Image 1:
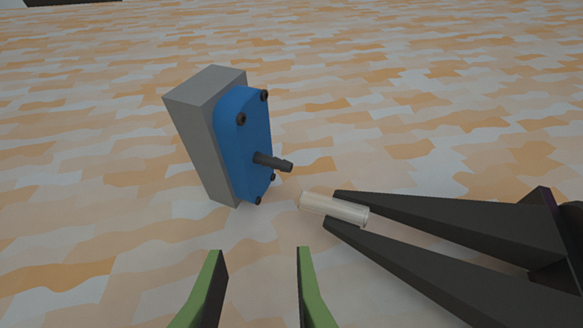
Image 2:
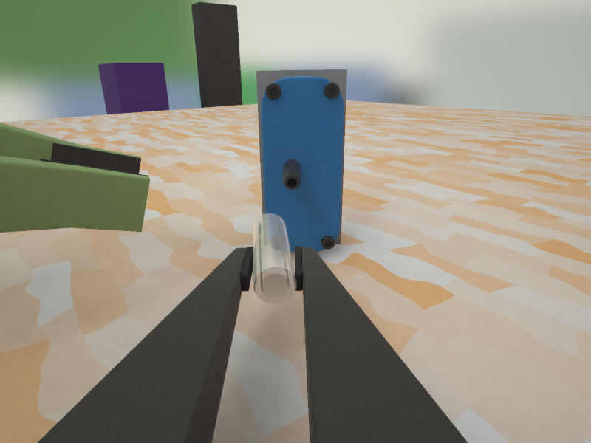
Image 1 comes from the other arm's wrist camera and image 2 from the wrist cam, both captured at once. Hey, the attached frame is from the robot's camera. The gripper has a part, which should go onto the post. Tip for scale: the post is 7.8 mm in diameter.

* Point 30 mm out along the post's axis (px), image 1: [341, 183]
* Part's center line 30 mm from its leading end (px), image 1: [350, 213]
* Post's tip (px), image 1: [291, 167]
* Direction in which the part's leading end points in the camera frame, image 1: [-0.95, -0.24, 0.18]
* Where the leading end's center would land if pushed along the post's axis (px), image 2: [270, 219]

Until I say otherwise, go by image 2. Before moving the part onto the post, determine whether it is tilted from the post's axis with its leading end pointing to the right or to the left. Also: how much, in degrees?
Left, 6 degrees

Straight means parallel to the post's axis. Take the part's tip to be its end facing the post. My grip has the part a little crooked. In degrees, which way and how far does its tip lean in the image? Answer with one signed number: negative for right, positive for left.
6°

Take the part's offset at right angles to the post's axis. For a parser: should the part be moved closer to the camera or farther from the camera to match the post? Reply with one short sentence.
It should be moved closer to the camera.

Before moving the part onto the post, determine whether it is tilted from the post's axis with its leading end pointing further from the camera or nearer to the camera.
Nearer

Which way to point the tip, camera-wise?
Away from the camera.
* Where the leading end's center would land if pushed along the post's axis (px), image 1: [285, 194]
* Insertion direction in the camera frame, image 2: [0.00, -0.36, 0.93]
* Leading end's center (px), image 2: [269, 228]
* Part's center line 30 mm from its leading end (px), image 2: [273, 269]
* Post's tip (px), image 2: [292, 182]
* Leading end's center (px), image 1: [300, 199]

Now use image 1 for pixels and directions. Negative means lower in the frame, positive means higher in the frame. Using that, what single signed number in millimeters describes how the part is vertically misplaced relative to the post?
-16.0 mm

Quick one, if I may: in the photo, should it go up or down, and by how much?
Up, 16.0 mm
